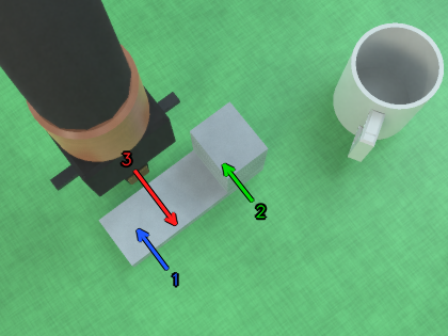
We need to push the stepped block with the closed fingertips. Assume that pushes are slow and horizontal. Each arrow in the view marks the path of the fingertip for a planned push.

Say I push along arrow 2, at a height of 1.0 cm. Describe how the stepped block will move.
It slides, and turns counterclockwise by about 15° (seen from above).
